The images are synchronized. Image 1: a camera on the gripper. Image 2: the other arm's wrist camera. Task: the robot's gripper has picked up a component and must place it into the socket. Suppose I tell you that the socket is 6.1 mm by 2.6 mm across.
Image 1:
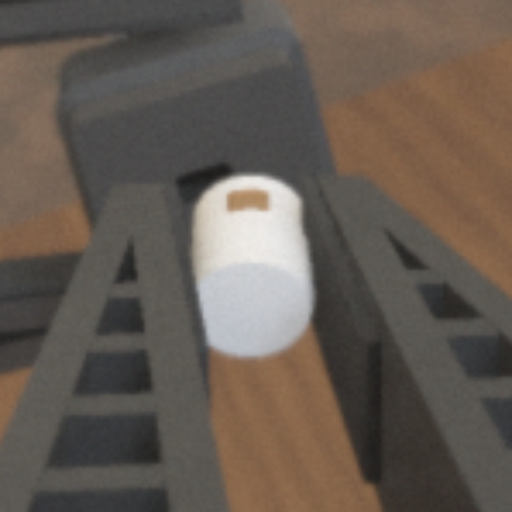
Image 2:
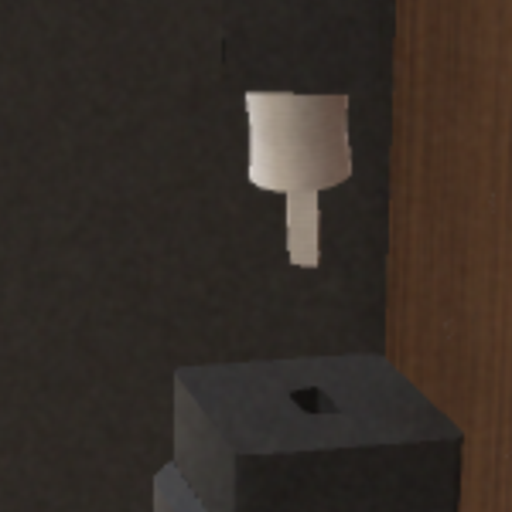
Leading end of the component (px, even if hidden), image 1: x=249, y=204
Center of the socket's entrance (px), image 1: x=205, y=183
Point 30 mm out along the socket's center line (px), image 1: x=225, y=292
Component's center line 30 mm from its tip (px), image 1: x=249, y=295
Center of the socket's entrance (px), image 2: x=313, y=401
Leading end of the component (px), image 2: x=304, y=256
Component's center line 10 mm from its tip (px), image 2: x=298, y=116
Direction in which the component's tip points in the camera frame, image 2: [0.08, 0.88, 0.47]
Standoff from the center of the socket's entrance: 9.7 mm
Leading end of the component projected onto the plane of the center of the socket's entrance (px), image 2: x=300, y=387
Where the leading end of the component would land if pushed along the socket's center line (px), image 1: x=242, y=173
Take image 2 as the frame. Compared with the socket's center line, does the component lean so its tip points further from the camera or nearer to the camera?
Further
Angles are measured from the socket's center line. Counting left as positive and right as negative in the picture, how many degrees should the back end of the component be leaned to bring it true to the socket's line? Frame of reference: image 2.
-4°
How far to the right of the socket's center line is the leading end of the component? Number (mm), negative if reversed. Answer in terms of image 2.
-0.9
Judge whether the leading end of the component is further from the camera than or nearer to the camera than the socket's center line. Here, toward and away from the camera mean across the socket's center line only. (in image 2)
Further
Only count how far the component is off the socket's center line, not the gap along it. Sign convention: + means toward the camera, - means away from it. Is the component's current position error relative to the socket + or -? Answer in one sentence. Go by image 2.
The error is -.
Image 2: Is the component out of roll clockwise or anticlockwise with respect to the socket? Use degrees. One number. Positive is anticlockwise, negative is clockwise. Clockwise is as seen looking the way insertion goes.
-14
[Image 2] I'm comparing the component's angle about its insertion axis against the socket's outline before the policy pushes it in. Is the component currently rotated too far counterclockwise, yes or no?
No.
